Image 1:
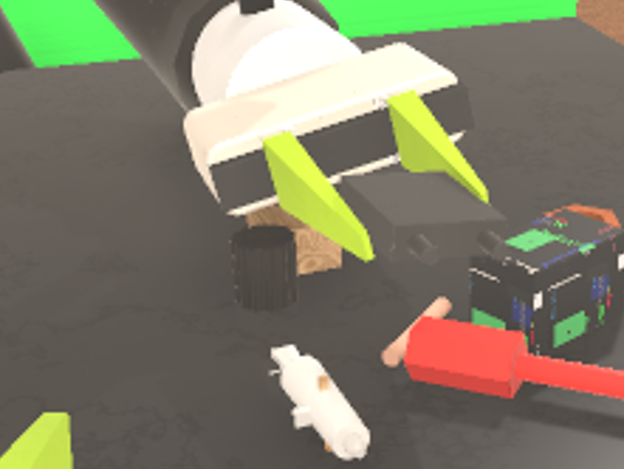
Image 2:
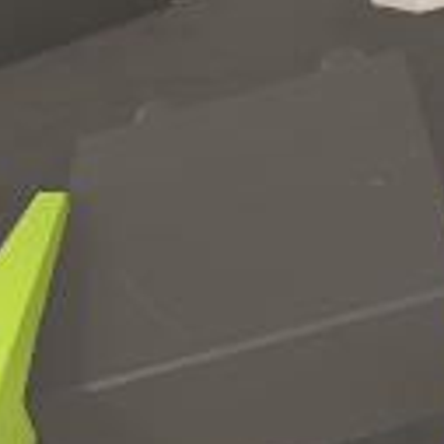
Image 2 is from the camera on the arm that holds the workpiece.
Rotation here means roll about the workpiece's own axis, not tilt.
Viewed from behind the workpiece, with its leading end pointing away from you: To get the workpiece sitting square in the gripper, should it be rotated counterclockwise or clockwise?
Clockwise
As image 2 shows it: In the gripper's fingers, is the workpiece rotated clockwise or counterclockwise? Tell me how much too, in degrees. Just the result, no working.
Counterclockwise, 18 degrees
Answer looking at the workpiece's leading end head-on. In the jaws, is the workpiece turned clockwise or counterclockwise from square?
Clockwise
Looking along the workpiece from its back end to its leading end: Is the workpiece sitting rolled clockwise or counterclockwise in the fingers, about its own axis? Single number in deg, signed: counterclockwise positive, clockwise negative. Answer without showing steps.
18
